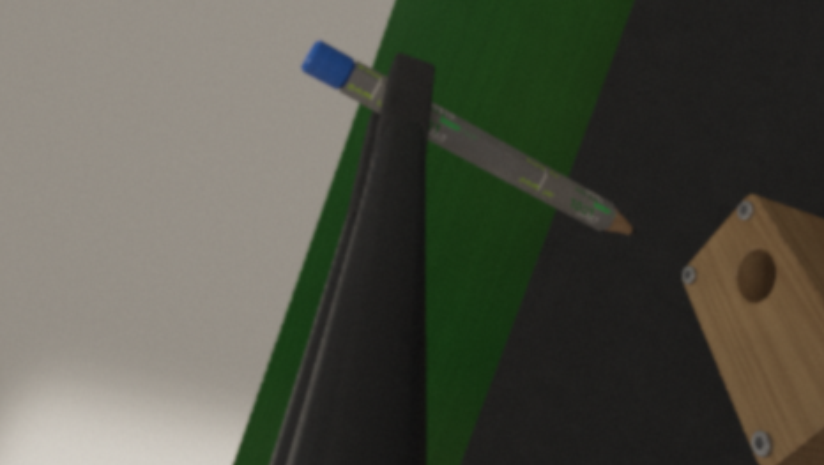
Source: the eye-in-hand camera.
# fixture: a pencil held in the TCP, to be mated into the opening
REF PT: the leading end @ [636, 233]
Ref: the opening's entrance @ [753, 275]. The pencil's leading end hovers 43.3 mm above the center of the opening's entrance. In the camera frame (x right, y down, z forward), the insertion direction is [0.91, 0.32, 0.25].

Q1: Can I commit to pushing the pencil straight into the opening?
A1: No. Swing the pencil's tail end 9° toward the bottom of the picture and 7° away from the viewer, pivoting on its leading end. Then guide it straight in.
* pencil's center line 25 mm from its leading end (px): [573, 199]
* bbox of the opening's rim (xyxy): [734, 248, 774, 302]
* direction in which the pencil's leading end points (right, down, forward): [0.81, 0.47, 0.35]
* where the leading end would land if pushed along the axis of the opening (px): [751, 269]
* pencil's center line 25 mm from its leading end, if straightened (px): [563, 211]
